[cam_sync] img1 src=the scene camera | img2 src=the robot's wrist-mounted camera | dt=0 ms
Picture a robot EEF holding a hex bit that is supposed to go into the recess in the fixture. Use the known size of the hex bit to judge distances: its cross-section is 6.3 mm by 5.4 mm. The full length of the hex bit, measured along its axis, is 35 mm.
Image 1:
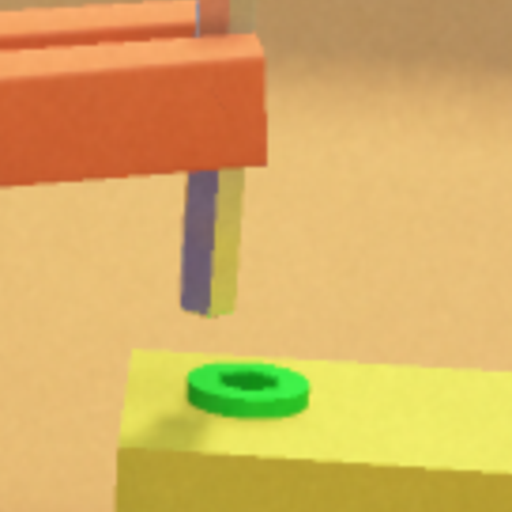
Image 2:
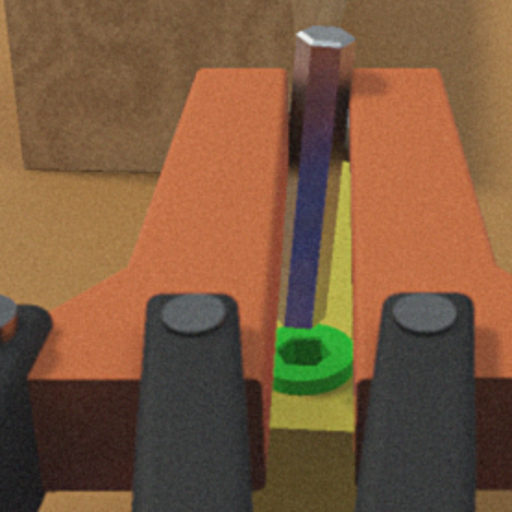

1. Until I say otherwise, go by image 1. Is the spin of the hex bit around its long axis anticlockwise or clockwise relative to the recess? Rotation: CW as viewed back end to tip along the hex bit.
Anticlockwise

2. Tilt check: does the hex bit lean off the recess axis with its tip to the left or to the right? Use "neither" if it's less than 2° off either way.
neither

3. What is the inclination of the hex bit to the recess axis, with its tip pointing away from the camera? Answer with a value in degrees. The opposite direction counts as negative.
7

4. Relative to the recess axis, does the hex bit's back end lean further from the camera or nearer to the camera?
Nearer

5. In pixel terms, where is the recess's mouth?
(248, 380)

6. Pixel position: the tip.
(206, 307)

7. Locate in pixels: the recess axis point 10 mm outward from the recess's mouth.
(254, 285)

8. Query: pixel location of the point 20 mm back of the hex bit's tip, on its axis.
(218, 119)

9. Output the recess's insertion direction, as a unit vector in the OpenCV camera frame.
[0.00, 0.95, 0.31]

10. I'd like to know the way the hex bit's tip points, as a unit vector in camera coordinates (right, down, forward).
[0.02, 0.91, 0.41]

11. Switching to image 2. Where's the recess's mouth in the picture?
(304, 350)

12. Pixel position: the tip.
(298, 317)

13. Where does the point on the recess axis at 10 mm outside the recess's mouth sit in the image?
(301, 277)

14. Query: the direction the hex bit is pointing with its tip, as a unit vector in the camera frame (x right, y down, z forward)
[-0.10, 0.93, 0.36]

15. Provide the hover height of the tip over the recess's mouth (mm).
7

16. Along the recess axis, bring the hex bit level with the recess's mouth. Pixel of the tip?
(300, 373)

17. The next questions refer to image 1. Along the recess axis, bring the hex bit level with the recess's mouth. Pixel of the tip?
(202, 377)
